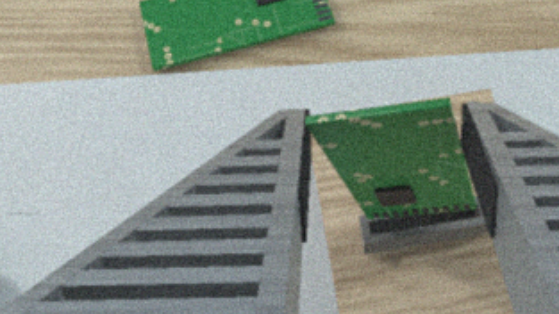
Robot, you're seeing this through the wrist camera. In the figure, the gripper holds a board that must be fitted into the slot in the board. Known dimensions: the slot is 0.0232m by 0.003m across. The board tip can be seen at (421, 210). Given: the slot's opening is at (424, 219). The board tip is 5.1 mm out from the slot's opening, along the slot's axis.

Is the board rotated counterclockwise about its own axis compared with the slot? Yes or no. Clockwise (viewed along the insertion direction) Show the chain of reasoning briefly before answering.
Across its lower end, its midline runs from (368, 216) to (476, 205)
Matched to the slot, that would run from (369, 223) to (474, 198)
So it's rolled about 8° clockwise
=> No
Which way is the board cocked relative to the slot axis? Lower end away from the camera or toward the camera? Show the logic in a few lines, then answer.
Lower end at (421, 210)
30 mm back along its center line: (396, 155)
If it were straight, that would be at (433, 146)
The difference has a component of 15.3 px toward the camera
At about 5.38 px/mm, that's 15.3 / 5.38 = 2.8 mm
Its upper end leans asin(2.8 / 30) = 5° that way, so its lower end points away from the camera
=> Away
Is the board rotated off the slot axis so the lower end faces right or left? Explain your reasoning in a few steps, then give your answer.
Lower end at (421, 210)
30 mm back along its center line: (396, 155)
If it were straight, that would be at (433, 146)
The difference has a component of 34.8 px left
At about 6.04 px/mm, that's 34.8 / 6.04 = 5.8 mm
Its upper end leans asin(5.8 / 30) = 11° that way, so its lower end points right
=> Right
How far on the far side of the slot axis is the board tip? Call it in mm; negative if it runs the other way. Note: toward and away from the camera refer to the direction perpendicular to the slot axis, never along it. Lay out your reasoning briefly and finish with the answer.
Lower end at (421, 210), slot at (424, 219)
Gap along the axis ≈ 5.1 mm
Pushed straight in, it lands at (419, 219)
Its miss has a component of 1.8 px toward the camera
Scale that way ≈ 4.53 px/mm
Offset = 1.8 / 4.53 = 0.4 mm
=> -0.4
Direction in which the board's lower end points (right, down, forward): [0.27, 0.41, 0.87]
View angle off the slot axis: 21°
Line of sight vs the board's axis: 20°
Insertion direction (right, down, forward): [0.06, 0.46, 0.88]
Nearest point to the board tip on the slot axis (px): (426, 210)
